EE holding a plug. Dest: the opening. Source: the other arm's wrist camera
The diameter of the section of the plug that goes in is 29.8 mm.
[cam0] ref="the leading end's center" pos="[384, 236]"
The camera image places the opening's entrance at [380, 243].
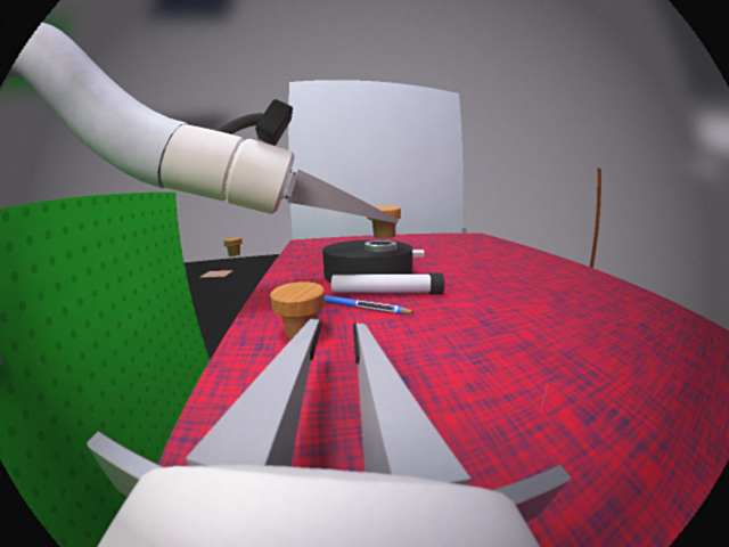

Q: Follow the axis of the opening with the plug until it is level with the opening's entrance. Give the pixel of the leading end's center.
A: [384, 244]

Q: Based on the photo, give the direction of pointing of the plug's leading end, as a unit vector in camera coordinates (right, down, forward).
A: [0.05, 0.92, 0.38]

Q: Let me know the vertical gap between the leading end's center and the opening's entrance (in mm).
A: 10

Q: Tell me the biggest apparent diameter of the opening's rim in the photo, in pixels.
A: 23

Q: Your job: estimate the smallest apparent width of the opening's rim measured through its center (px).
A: 4

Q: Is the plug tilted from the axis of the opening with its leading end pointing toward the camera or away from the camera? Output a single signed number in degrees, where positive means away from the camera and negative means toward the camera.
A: 6

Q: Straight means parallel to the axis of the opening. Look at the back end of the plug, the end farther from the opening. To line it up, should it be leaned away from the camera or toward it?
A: Away

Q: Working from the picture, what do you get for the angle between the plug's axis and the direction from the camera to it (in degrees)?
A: 76

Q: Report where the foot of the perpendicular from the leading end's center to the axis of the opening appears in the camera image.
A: [380, 235]
